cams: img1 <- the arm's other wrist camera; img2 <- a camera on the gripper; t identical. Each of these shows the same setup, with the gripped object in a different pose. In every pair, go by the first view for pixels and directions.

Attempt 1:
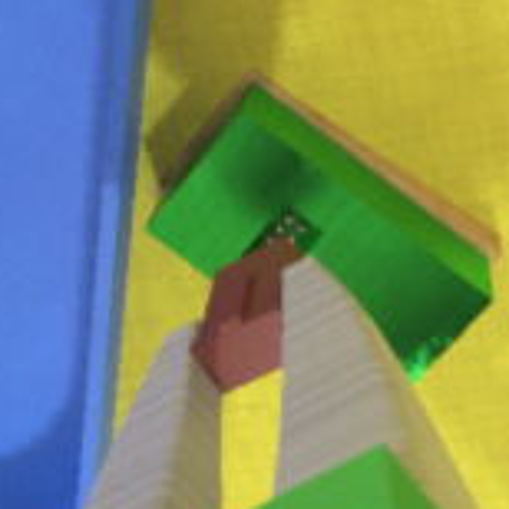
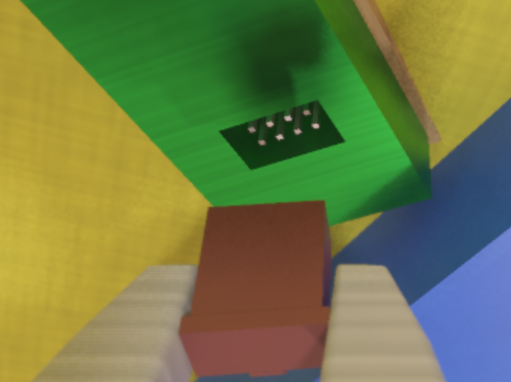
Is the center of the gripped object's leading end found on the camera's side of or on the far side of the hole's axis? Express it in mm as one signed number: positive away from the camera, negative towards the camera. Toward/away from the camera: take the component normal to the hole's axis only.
-2.8

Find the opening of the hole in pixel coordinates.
x=280, y=246

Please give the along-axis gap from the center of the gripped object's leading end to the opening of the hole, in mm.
11.0 mm

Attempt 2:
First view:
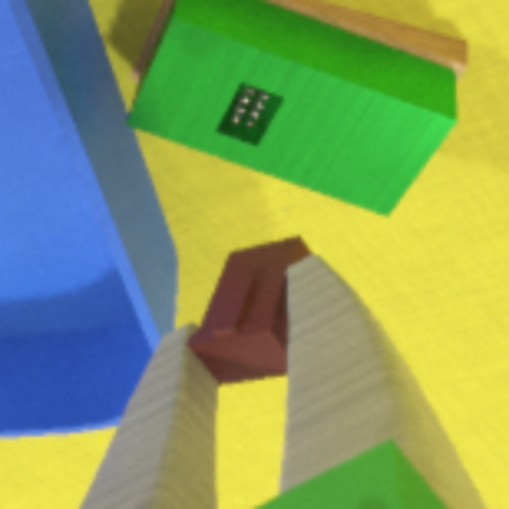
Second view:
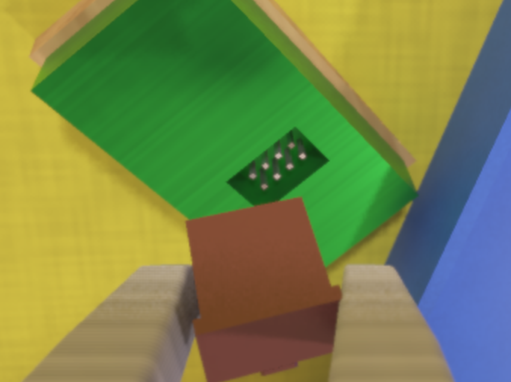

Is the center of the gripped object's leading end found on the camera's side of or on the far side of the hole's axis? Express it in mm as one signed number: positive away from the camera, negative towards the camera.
2.4

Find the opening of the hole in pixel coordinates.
x=249, y=115

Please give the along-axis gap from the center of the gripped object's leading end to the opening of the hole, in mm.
24.6 mm

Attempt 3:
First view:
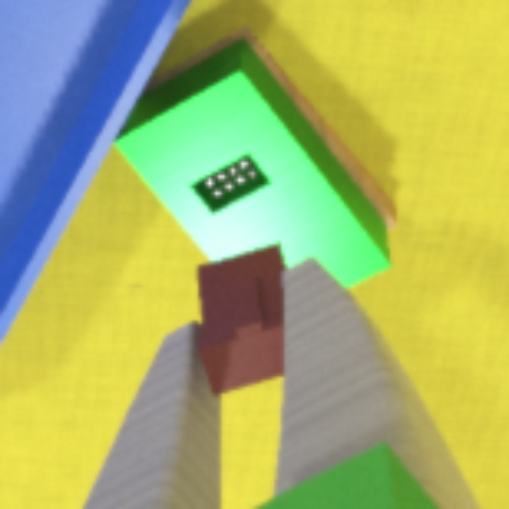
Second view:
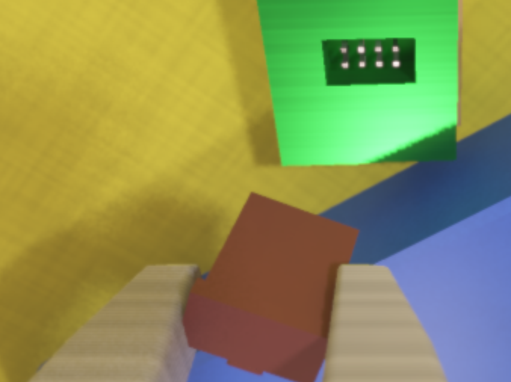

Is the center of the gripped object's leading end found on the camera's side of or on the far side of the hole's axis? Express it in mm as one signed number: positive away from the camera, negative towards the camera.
-8.5

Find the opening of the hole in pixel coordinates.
x=230, y=184

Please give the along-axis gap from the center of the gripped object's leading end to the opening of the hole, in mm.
30.5 mm

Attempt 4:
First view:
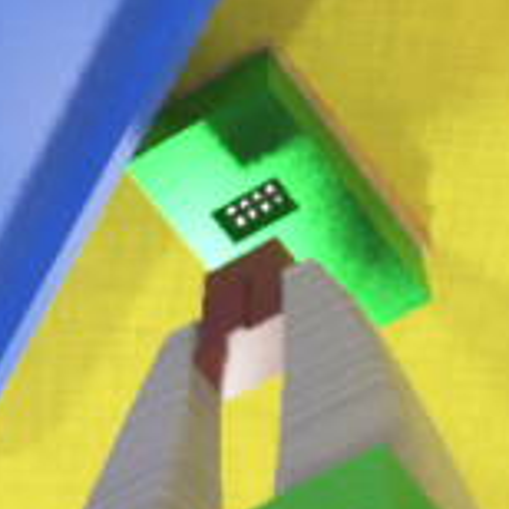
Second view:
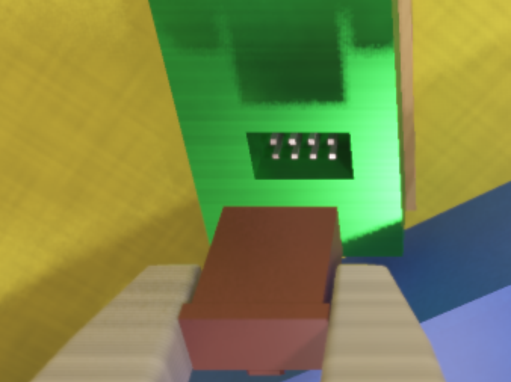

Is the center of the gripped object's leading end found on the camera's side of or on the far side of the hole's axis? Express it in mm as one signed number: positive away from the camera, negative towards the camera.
0.0

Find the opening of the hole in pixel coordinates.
x=254, y=211

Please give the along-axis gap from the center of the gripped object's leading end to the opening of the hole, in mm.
13.6 mm

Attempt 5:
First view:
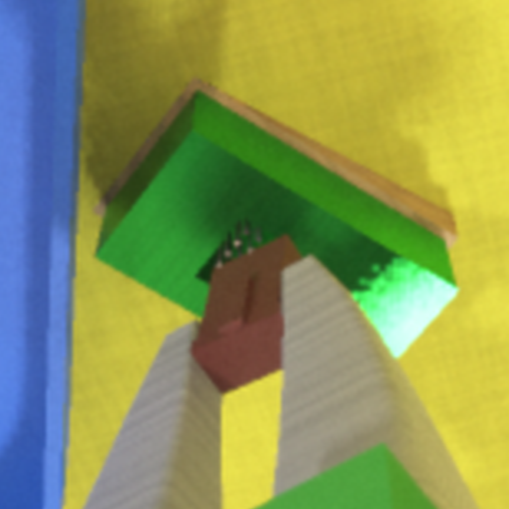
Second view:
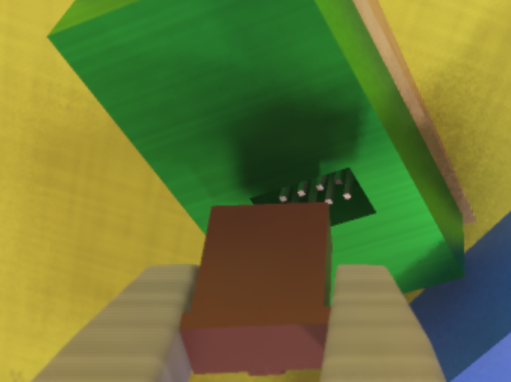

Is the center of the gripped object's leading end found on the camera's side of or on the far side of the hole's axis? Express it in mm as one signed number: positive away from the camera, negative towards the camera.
-1.6

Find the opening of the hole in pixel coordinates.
x=238, y=259

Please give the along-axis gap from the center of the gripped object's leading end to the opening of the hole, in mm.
4.1 mm

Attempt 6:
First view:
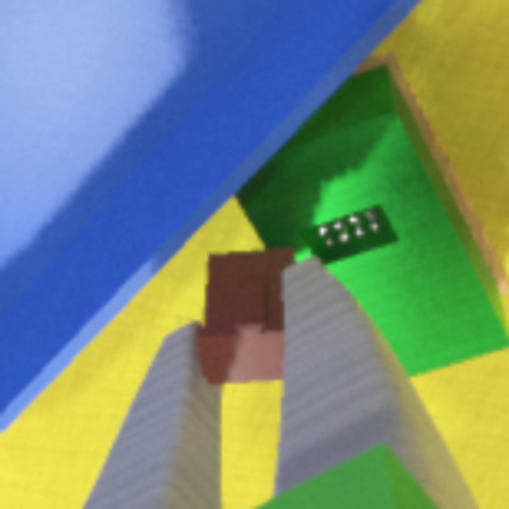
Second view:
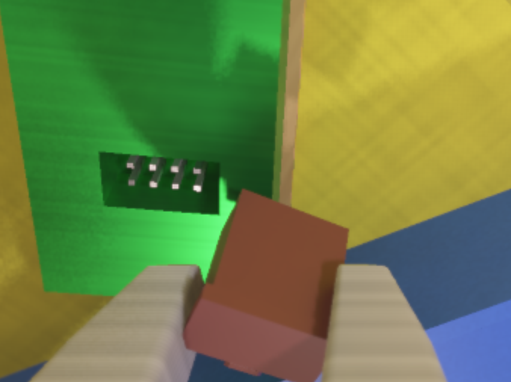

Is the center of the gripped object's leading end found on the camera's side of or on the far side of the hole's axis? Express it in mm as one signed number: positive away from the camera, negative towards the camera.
3.3

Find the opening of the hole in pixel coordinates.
x=349, y=236

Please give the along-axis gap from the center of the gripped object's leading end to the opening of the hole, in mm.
3.1 mm
